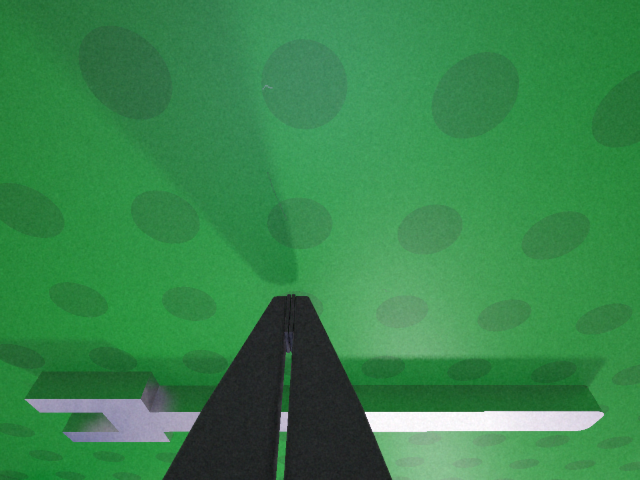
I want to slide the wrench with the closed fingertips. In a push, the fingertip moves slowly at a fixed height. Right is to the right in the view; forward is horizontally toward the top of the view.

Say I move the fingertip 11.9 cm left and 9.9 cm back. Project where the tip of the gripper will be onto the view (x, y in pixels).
[83, 422]

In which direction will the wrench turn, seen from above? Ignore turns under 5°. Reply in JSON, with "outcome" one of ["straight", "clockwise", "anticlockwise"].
{"outcome": "anticlockwise"}

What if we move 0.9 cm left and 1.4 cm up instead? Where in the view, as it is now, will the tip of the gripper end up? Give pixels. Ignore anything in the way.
[262, 338]

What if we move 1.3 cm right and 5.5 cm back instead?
[326, 380]

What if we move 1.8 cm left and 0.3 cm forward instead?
[241, 299]
